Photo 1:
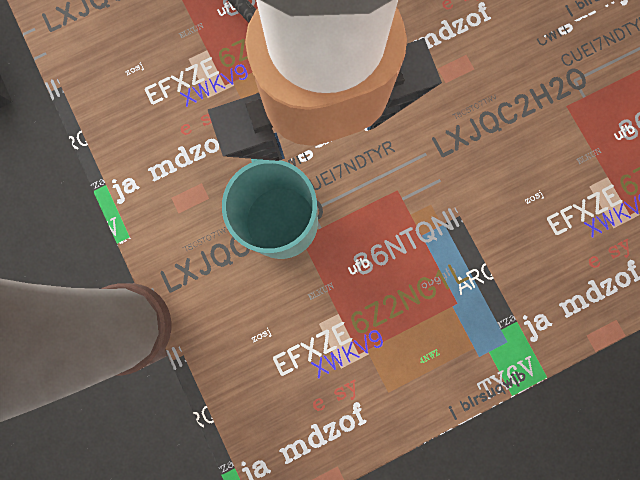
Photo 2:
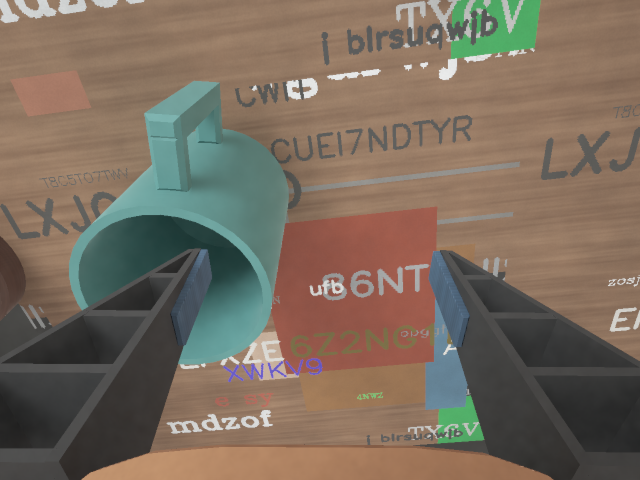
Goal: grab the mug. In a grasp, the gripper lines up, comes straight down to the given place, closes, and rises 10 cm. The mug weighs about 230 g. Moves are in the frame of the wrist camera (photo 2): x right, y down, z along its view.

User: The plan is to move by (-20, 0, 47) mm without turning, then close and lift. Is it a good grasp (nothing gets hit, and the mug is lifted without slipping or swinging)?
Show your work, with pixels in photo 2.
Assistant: Open fingertips: (194, 255) and (353, 256)
Their height above the table: 79 mm
Way in: clear.
The fingers overlap it by 18 mm from their tips.
Width at the pads: 5 mm
Once gripped, the pads press on it head-on.
Weight: about 230 g
Center of mass: (205, 216), 36 mm horizontally from the middle of where it's gripped
The pads can hold that.
Answer: Yes.
